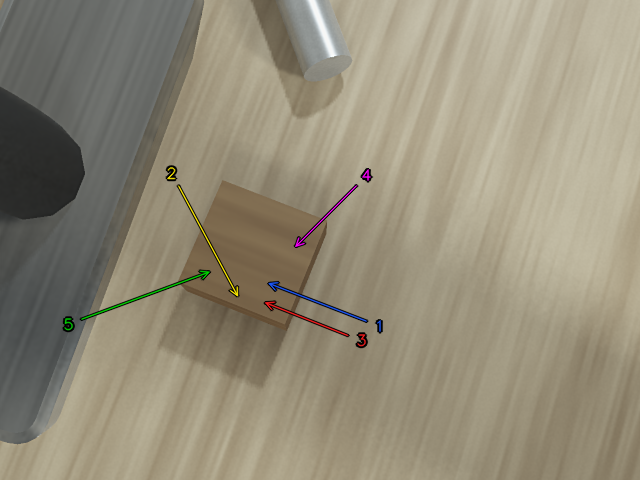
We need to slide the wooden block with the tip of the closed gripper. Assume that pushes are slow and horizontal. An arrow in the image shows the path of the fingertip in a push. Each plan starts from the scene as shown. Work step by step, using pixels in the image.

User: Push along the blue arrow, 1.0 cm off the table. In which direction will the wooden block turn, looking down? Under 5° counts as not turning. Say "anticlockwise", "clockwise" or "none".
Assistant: Center of mass: [255, 256]
Path: [366, 321] to [269, 283]
Looking along the push, its line passes 0.6 cm left of the center of mass.
Pushing on the left turns it clockwise.
Answer: clockwise

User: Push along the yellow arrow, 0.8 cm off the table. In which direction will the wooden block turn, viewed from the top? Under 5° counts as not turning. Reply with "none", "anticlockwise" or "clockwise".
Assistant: Center of mass: [255, 256]
Path: [178, 185] to [237, 295]
Looking along the push, its line passes 1.0 cm right of the center of mass.
Pushing on the right turns it counterclockwise.
Answer: anticlockwise
